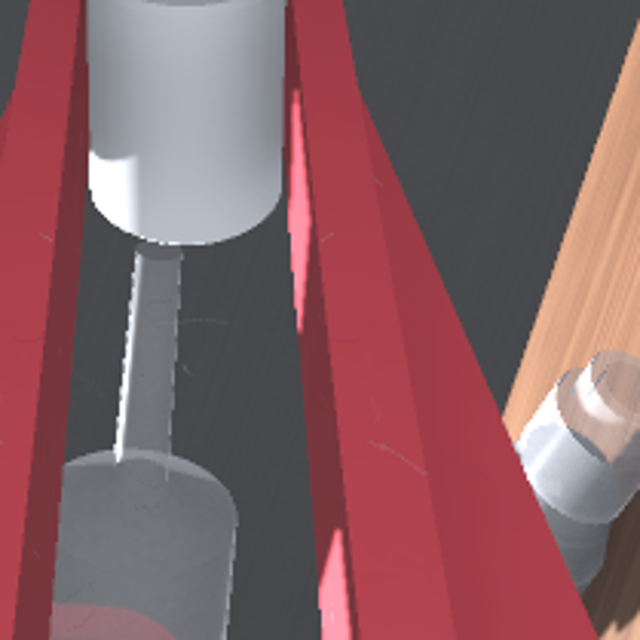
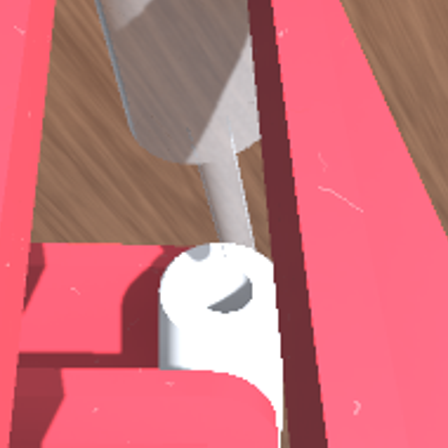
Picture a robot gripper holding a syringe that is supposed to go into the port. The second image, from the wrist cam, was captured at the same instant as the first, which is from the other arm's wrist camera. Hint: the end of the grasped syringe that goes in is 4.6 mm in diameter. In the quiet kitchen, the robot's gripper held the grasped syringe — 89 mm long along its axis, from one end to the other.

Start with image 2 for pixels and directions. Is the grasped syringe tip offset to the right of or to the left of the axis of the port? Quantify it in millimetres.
Right, 1.8 mm
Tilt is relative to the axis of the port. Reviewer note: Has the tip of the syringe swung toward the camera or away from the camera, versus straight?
The tip has swung 6° away from the camera.
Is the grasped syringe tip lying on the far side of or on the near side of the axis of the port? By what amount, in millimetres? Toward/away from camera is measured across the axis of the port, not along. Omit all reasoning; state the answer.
Near side, 2.0 mm
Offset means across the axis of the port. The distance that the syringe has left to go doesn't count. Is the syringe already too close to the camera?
Yes
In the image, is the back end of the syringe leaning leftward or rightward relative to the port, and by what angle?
Leftward, 11°
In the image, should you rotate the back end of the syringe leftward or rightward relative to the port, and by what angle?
Rightward, 11°
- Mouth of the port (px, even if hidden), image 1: [186, 185]
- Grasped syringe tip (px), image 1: [159, 249]
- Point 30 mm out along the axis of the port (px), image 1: [186, 483]
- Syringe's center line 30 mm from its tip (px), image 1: [130, 588]
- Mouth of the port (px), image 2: [223, 288]
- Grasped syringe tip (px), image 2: [239, 253]
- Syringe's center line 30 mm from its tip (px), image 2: [190, 51]
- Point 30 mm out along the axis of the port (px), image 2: [229, 75]
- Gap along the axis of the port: 7.3 mm
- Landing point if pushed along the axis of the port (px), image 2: [238, 303]
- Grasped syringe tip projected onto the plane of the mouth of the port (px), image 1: [158, 173]
